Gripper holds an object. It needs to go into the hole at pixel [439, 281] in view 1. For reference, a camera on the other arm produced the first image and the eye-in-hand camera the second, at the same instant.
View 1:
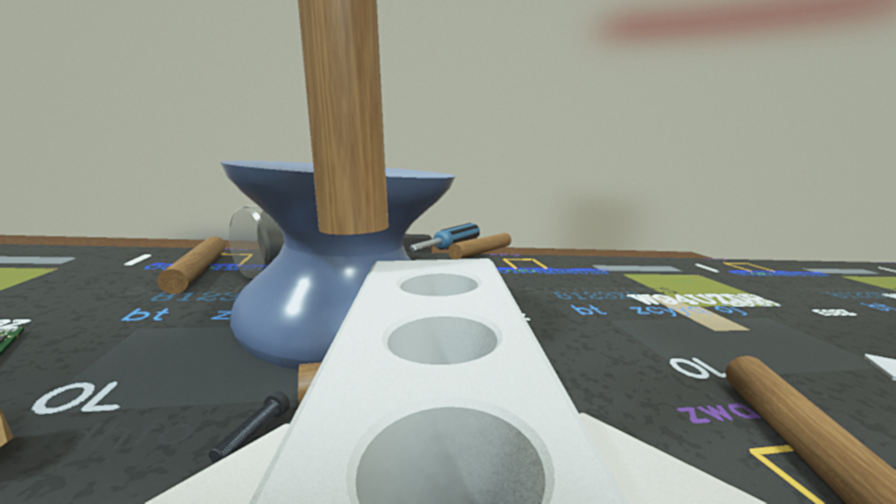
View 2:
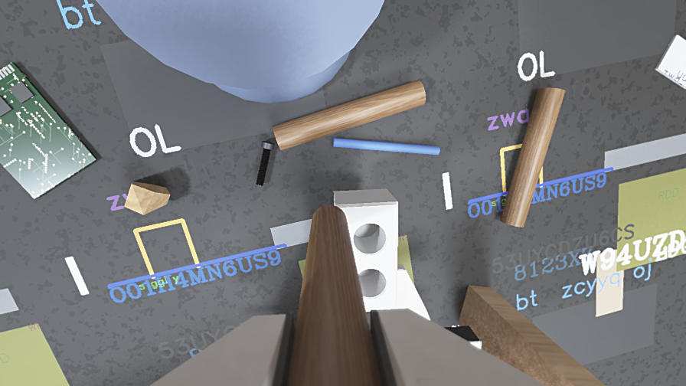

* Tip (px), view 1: [354, 227]
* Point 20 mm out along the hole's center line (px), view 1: [437, 180]
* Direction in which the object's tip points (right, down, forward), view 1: [0.01, 0.97, 0.24]
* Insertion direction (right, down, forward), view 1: [0.01, 0.97, 0.24]
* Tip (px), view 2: [329, 221]
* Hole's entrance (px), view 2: [369, 239]
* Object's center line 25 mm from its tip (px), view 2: [330, 245]
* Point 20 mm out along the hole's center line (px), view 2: [376, 258]
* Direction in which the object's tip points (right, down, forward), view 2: [-0.05, -0.23, 0.97]
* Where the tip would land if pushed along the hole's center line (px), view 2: [329, 215]
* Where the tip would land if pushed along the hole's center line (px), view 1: [357, 266]
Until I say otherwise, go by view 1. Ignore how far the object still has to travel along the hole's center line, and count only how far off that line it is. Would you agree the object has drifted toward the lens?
No
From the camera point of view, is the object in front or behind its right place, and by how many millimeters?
Behind, 14.6 mm
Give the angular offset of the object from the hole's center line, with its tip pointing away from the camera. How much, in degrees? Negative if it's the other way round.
0
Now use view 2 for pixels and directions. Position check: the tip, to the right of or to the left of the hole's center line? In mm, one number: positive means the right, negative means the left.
-16.2
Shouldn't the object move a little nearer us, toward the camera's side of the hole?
No
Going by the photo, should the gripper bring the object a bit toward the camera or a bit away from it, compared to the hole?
A bit away from the camera, 15.8 mm.
